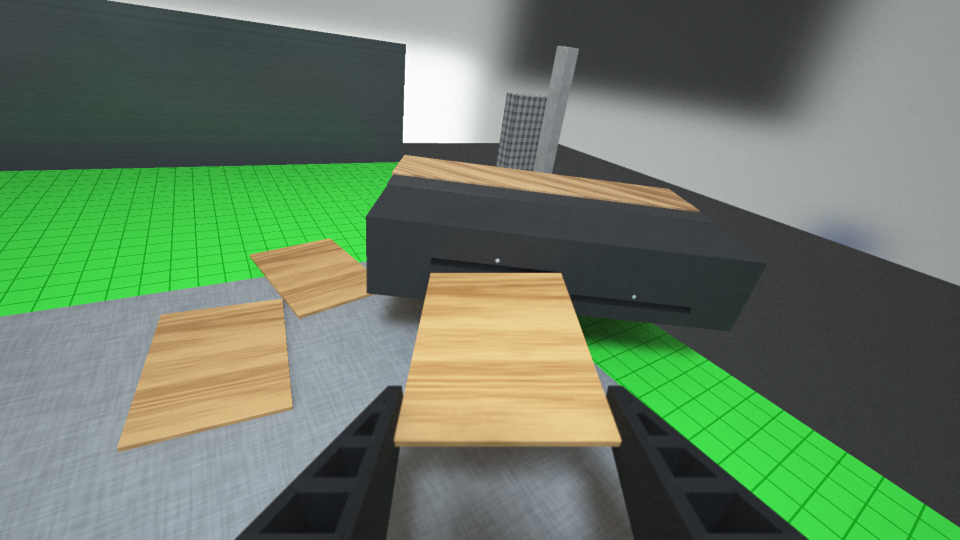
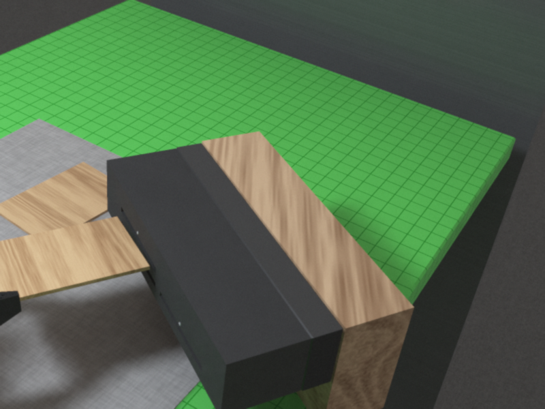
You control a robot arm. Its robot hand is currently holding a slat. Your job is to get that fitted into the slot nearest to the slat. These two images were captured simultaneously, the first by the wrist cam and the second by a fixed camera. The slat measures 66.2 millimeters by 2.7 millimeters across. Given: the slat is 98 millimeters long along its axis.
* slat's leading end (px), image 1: [495, 274]
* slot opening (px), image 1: [496, 268]
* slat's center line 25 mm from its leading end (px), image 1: [497, 302]
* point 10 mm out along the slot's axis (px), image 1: [496, 278]
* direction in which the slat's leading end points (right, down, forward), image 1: [0.00, -0.49, 0.87]
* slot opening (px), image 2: [137, 238]
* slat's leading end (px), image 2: [132, 241]
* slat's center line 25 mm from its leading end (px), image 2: [96, 249]
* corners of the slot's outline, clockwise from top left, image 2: [121, 206], [155, 267], [155, 272], [121, 211]
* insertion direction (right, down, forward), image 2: [0.88, -0.19, 0.43]
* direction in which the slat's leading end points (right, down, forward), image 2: [0.89, -0.20, 0.42]
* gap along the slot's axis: 3.3 mm
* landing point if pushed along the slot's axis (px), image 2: [137, 240]
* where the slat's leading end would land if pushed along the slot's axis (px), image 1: [495, 271]
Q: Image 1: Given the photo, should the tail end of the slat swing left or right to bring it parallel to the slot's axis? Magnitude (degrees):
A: 0°
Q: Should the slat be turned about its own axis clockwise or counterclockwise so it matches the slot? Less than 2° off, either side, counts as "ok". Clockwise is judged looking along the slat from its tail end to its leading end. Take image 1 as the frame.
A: clockwise
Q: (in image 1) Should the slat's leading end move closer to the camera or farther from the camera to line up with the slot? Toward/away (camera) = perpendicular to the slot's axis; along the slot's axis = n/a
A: closer
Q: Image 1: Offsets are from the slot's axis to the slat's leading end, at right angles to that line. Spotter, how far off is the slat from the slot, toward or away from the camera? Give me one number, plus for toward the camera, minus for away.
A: -1.8 mm
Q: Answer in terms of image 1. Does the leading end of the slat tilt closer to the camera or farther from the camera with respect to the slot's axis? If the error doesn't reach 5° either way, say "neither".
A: neither
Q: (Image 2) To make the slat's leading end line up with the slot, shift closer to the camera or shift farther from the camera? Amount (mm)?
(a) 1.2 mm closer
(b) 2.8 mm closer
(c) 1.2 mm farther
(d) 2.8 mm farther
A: a
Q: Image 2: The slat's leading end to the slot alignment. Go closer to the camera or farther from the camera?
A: closer
